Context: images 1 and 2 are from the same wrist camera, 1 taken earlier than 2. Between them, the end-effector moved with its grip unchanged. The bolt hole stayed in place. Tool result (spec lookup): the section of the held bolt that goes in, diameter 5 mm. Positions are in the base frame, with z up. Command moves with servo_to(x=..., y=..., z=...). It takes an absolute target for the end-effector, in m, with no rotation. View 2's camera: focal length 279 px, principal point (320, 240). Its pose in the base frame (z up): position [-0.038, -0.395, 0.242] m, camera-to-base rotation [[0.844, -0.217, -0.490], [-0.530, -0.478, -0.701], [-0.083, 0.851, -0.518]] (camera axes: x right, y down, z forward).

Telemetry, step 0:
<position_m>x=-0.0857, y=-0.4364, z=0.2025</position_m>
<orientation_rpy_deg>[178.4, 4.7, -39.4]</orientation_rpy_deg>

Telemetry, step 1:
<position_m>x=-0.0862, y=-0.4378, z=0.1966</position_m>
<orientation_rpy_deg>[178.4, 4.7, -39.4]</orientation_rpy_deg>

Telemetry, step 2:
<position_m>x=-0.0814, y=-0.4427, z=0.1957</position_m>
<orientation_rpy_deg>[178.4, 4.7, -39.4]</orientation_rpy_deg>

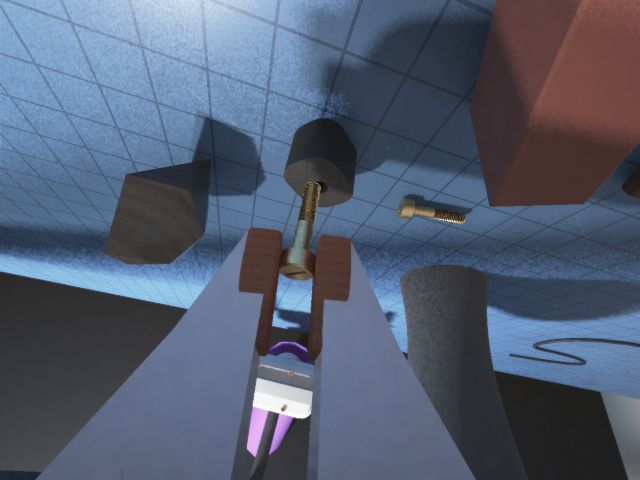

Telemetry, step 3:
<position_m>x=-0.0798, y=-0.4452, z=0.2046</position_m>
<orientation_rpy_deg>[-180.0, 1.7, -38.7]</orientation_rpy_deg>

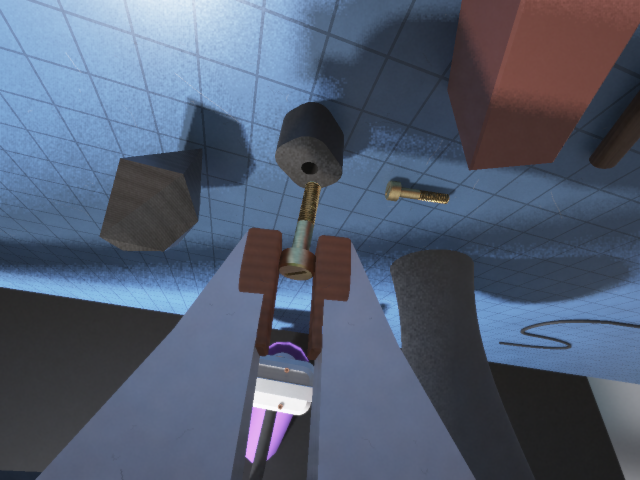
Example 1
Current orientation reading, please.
[-180.0, 1.7, -38.7]

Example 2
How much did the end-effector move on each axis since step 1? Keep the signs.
x=0.0064, y=-0.0074, z=0.0080

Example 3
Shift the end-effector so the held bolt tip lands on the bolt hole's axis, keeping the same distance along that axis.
servo_to(x=-0.0888, y=-0.4530, z=0.2046)
